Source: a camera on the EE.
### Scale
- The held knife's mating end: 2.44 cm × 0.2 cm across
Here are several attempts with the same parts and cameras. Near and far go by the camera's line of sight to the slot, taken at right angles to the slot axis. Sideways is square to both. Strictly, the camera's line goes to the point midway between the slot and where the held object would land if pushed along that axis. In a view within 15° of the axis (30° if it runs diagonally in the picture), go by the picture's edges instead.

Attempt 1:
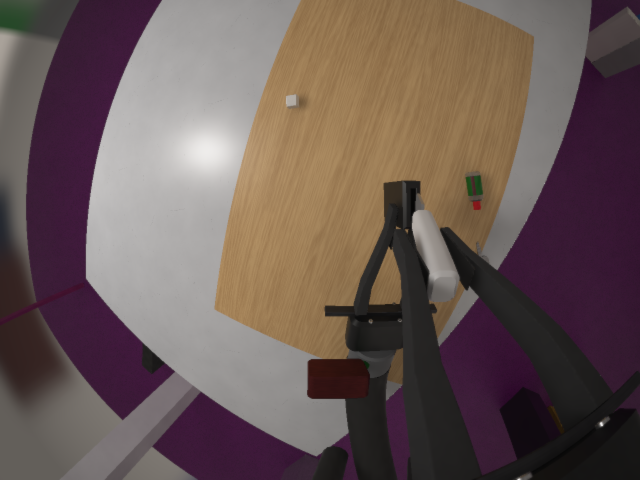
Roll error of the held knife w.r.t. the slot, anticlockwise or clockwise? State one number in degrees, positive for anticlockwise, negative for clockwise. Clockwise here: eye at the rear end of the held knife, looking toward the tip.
1
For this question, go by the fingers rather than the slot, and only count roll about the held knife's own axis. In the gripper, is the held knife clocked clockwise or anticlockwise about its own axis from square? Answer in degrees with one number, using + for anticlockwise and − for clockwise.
3
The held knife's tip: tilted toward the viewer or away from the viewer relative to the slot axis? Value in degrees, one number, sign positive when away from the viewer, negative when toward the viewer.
11
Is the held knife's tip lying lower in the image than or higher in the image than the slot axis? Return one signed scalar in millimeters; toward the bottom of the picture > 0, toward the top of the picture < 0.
0
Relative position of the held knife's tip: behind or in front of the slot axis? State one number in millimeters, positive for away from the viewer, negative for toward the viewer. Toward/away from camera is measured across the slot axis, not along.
0
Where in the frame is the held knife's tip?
(416, 205)
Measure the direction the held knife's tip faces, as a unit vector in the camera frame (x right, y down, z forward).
[0.19, -0.45, 0.87]

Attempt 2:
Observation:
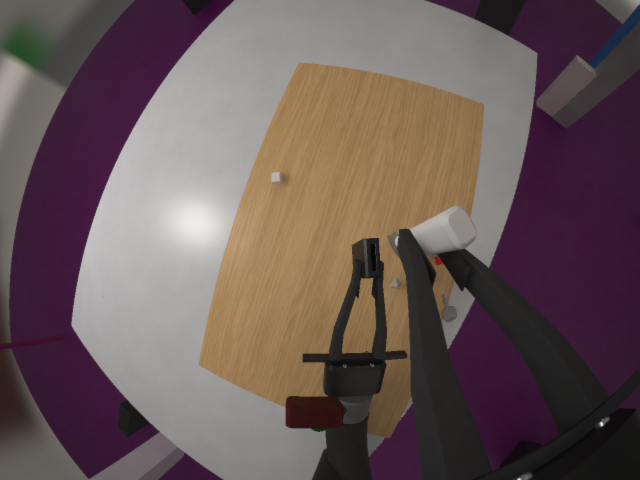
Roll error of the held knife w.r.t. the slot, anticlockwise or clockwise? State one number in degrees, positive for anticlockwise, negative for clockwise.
29
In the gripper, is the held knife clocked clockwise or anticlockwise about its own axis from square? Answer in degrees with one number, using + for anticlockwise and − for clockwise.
29
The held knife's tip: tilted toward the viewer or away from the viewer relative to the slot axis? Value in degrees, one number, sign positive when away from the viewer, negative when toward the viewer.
4
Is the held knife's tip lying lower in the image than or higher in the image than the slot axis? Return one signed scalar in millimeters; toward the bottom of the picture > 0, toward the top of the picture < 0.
-3
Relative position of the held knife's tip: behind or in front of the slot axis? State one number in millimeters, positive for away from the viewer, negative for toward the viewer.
3
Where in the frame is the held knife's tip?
(393, 249)
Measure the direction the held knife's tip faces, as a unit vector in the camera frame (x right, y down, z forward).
[-0.02, 0.13, 0.99]

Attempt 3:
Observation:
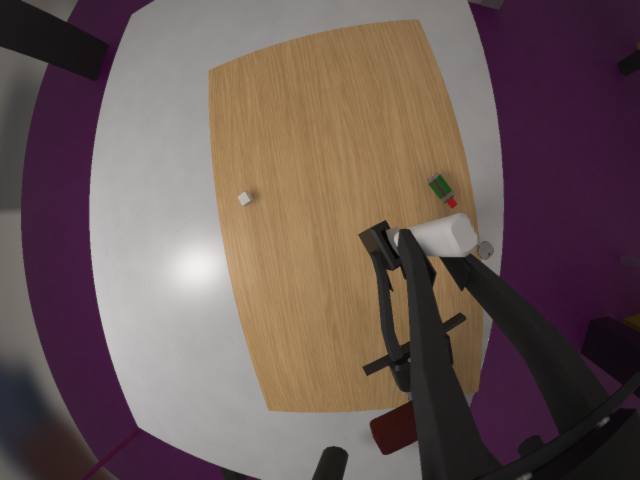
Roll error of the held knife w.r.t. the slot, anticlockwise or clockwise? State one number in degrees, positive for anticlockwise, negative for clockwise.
0
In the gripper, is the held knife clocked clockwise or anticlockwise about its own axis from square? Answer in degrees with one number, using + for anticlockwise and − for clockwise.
27
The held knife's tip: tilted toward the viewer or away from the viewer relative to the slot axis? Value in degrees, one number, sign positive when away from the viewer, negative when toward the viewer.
0
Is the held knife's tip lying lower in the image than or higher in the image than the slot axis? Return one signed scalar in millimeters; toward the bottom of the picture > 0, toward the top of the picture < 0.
0
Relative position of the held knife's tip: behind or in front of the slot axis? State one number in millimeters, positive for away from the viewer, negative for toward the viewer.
-1
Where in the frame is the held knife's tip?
(391, 244)
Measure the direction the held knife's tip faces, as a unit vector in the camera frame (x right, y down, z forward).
[-0.04, 0.05, 1.00]

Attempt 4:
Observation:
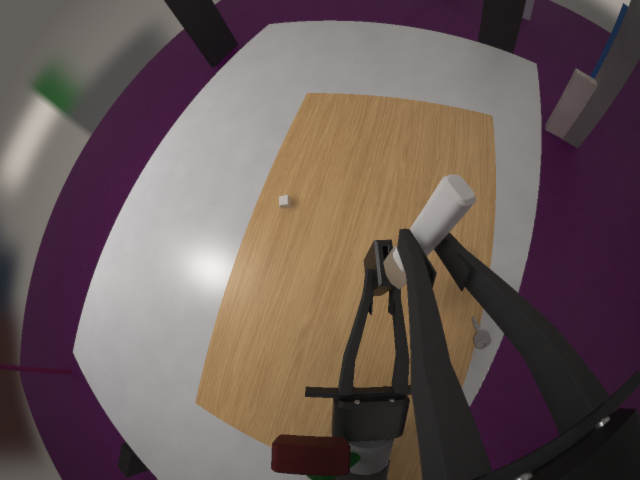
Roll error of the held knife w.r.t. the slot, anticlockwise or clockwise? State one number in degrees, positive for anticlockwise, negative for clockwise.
22
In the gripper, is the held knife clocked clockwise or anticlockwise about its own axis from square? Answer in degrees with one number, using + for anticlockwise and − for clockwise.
23
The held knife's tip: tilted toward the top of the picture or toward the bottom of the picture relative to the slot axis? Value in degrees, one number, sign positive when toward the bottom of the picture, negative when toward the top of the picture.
10
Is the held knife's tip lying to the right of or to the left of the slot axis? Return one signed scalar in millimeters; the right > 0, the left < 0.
-2
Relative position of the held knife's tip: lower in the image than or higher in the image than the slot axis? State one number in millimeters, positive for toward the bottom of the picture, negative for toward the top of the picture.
18
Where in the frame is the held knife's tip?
(388, 278)
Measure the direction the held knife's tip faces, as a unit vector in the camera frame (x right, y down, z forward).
[-0.10, 0.49, 0.86]

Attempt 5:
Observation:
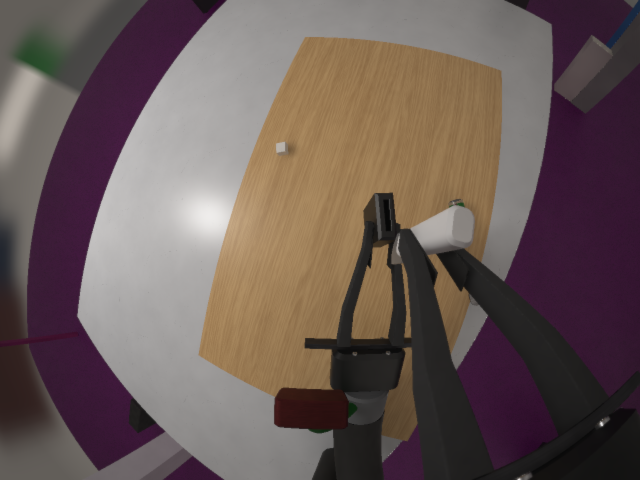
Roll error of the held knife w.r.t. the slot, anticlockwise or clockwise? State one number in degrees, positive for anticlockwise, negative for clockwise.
-15
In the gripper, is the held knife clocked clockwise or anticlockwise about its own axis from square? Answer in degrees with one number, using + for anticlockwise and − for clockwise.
-15
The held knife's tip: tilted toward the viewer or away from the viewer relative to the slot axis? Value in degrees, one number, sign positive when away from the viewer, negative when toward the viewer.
0
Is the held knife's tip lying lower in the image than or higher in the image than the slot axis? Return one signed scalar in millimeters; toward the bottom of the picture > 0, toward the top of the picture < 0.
27
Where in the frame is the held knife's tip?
(393, 250)
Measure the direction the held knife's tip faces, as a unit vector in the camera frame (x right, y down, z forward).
[-0.02, 0.13, 0.99]

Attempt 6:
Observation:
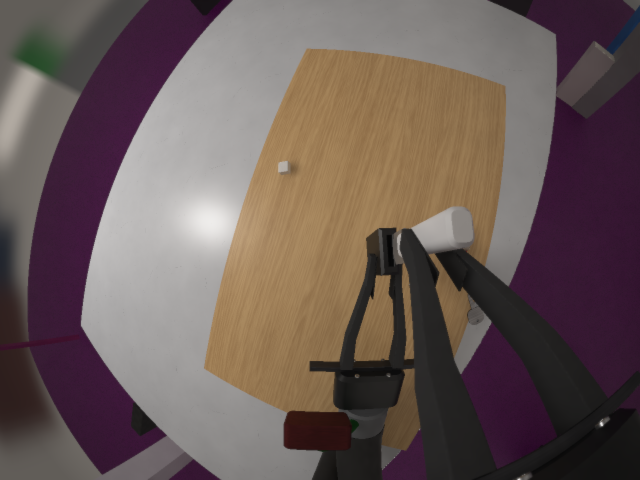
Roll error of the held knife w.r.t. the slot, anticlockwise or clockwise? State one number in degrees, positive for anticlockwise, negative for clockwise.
0
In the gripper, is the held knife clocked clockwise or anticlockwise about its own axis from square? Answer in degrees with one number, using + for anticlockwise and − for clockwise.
0
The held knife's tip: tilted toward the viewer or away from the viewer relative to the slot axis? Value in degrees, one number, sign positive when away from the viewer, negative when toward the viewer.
0
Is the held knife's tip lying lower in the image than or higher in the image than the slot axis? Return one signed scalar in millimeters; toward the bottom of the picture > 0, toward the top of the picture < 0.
0
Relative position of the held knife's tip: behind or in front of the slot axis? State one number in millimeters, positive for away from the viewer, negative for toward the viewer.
0
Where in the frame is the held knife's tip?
(393, 249)
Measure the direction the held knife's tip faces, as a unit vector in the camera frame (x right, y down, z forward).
[-0.02, 0.13, 0.99]

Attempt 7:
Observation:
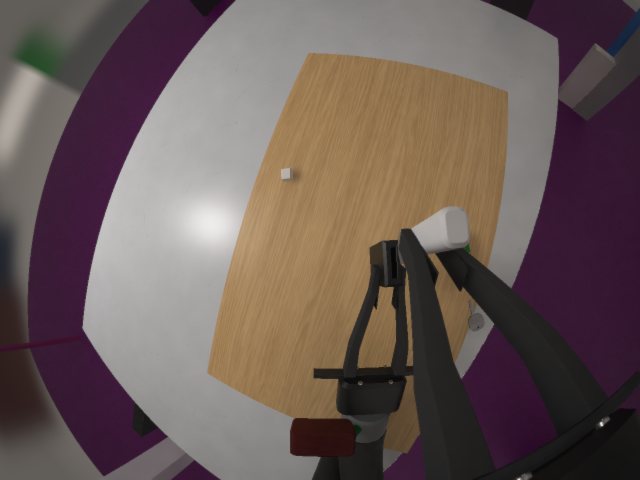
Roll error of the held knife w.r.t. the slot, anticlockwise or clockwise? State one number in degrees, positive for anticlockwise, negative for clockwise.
0
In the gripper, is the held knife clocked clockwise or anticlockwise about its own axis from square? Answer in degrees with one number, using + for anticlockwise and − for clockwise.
0
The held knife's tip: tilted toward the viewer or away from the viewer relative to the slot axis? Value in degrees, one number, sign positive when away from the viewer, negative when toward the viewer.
4
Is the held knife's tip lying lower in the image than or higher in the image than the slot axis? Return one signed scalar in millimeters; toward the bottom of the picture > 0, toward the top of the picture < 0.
-10
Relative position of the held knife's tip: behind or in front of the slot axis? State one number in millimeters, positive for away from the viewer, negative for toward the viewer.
2
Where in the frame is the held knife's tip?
(398, 249)
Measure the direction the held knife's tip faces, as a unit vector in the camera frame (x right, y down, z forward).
[0.05, 0.12, 0.99]

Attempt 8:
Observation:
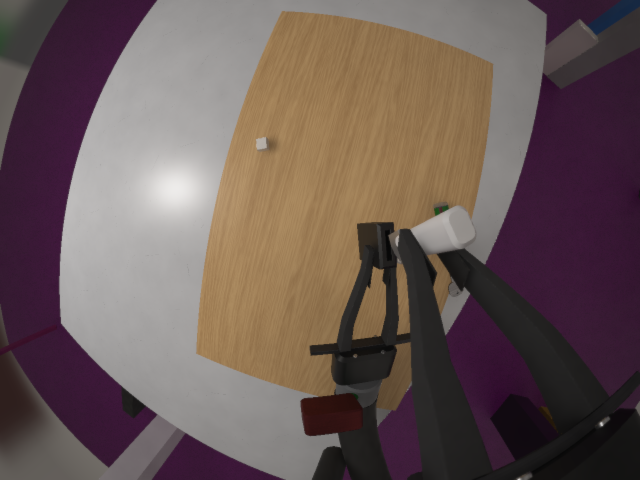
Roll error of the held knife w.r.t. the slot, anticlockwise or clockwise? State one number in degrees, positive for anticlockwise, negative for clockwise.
18
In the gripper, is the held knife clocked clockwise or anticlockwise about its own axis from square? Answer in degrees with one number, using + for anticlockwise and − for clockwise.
22
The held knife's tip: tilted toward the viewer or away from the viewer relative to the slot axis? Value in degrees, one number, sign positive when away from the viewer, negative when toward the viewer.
10
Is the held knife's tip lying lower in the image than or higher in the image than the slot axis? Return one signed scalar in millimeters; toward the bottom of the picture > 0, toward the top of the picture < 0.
2
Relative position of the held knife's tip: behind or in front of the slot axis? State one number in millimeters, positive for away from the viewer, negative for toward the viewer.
-2
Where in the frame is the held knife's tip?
(393, 249)
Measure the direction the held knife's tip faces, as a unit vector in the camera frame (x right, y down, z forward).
[-0.02, 0.13, 0.99]
